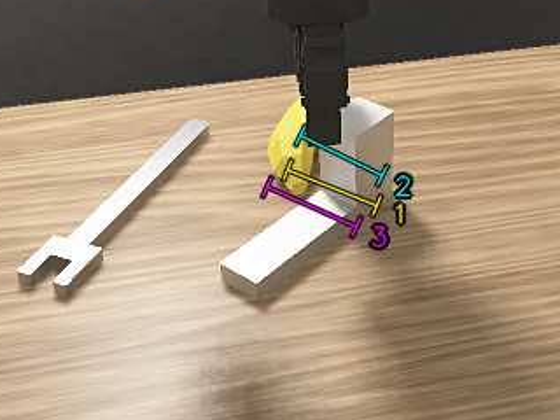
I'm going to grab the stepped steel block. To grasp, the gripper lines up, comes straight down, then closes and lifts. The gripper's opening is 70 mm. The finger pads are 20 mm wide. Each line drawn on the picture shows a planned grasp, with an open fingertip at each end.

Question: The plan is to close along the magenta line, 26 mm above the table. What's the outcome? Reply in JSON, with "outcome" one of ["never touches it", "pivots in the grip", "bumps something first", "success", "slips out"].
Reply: {"outcome": "never touches it"}
